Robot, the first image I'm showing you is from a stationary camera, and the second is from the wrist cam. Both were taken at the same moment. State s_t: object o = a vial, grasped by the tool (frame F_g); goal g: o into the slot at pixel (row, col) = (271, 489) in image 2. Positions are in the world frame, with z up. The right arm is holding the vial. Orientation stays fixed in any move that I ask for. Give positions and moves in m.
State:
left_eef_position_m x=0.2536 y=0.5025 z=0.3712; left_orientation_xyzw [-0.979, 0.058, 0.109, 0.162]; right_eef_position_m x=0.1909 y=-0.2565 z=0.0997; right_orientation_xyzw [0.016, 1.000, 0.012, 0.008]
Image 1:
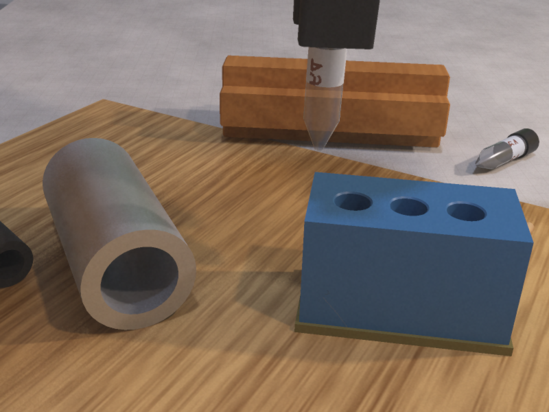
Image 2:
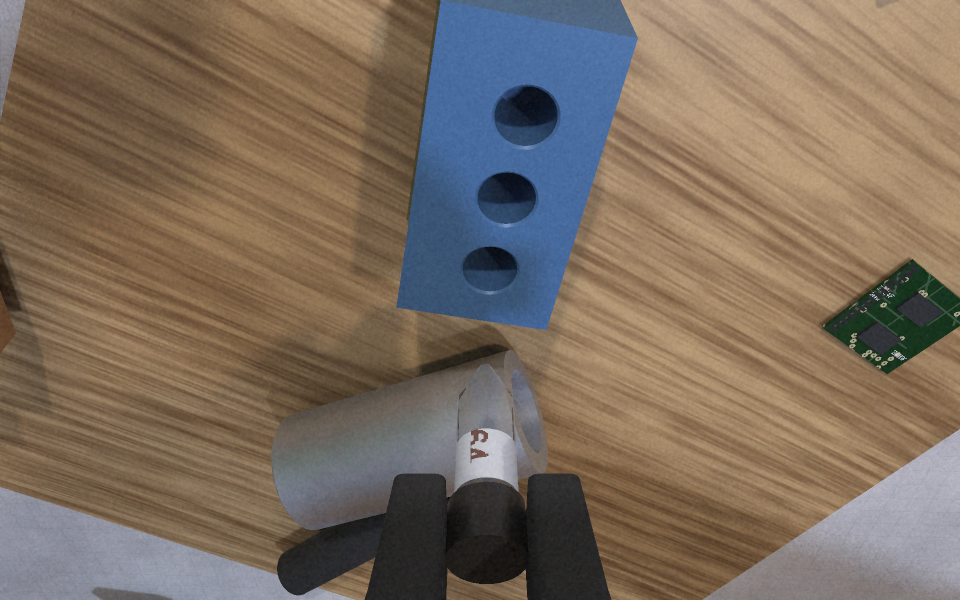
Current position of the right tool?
x=0.1909 y=-0.2565 z=0.0997
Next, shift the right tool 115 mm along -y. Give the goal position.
x=0.1909 y=-0.3715 z=0.0997
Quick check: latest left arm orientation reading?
[-0.979, 0.058, 0.109, 0.162]
